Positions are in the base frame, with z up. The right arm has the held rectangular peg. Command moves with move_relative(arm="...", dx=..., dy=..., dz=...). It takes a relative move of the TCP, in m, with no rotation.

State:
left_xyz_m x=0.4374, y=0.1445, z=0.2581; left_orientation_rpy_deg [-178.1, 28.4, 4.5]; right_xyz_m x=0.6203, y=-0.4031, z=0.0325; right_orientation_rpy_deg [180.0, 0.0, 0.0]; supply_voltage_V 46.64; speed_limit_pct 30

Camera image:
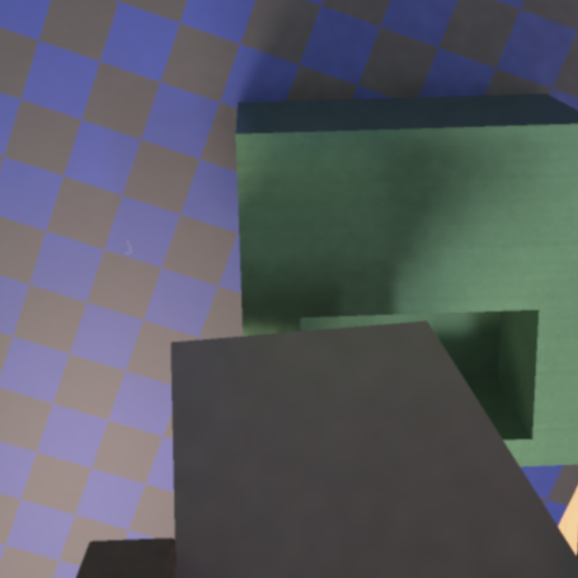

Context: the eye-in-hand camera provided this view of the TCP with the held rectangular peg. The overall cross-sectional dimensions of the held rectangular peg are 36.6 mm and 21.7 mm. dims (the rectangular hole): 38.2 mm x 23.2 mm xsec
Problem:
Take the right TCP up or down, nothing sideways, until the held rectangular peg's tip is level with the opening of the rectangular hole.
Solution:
move_relative(arm="right", dx=0.0000, dy=0.0000, dz=-0.0124)
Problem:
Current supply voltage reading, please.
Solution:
46.64 V
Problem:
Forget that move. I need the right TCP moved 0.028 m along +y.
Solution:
move_relative(arm="right", dx=0.0000, dy=0.0280, dz=0.0000)
